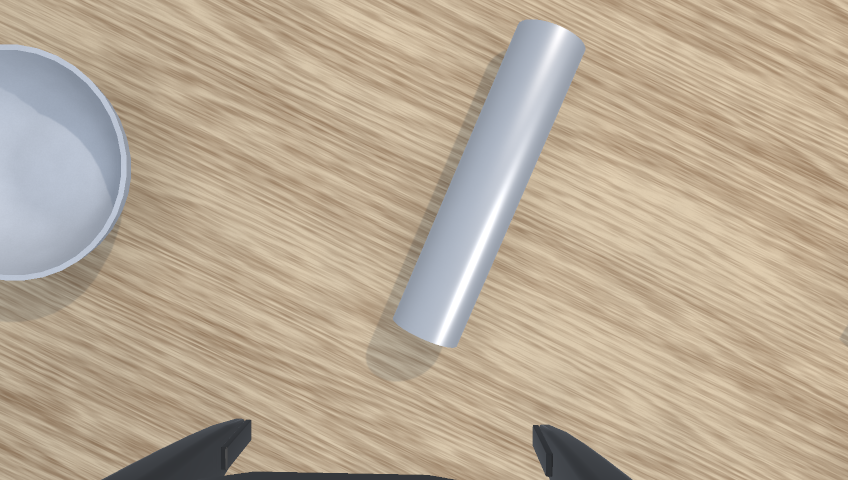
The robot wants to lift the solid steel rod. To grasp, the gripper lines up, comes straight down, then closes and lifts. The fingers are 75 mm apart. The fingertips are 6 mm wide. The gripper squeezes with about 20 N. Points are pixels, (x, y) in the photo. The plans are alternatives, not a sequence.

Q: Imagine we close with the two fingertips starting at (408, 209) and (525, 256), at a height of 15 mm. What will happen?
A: It swings in the fingers, since they grip too far from its center of mass.

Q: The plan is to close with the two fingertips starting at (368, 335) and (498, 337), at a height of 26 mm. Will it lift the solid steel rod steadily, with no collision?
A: No.
